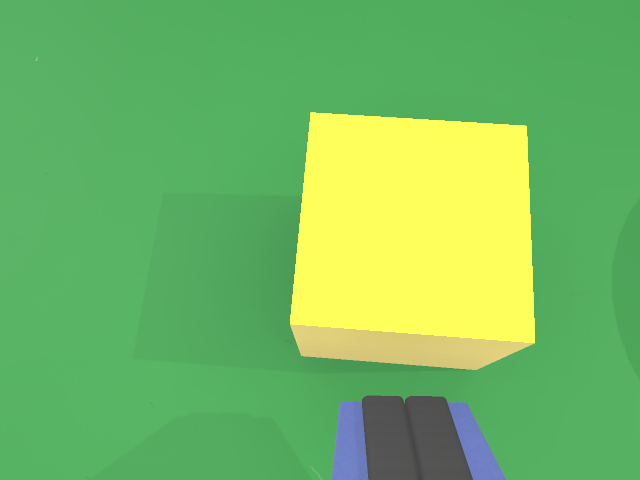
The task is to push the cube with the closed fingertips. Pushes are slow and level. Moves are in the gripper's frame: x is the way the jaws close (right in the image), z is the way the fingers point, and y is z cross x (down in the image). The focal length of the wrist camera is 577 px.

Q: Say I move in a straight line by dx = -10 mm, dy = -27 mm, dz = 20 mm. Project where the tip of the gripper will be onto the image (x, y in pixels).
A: (344, 275)

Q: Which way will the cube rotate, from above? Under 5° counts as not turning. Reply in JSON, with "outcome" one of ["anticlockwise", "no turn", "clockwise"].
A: {"outcome": "clockwise"}

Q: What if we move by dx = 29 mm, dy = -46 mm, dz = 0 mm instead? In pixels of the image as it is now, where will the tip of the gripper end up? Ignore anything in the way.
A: (599, 213)

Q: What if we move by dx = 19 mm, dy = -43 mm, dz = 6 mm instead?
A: (520, 220)

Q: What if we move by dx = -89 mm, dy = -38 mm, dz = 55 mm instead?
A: (35, 187)

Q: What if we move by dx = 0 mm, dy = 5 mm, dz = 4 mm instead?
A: (397, 461)
